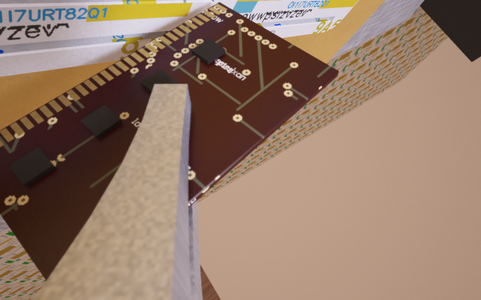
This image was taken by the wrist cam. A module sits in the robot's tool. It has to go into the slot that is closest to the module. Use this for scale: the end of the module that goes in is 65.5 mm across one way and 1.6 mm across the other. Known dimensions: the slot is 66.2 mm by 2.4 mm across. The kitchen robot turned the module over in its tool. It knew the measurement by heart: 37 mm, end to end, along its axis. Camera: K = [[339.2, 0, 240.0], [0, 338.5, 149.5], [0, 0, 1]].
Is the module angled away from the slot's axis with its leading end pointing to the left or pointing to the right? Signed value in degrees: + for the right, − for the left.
-14

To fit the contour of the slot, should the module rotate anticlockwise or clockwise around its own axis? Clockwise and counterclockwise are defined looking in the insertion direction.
Clockwise

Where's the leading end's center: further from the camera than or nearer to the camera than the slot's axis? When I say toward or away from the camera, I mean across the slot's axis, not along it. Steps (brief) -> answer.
Leading end at [112, 66], slot at [89, 42]
Gap along the axis ≈ 10.9 mm
Pushed straight in, it lands at [90, 30]
Its miss has a component of 9.9 px nearer to the camera
Scale that way ≈ 3.08 px/mm
Offset = 9.9 / 3.08 = 3.2 mm
Answer: Nearer

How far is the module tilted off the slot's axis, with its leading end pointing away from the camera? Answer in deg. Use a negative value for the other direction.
14

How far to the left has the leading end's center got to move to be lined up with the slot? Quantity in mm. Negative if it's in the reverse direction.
1.8

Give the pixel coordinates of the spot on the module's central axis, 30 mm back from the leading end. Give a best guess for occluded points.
[205, 143]

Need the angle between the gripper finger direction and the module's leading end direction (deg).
46 degrees

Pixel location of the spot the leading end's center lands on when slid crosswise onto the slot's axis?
[110, 77]
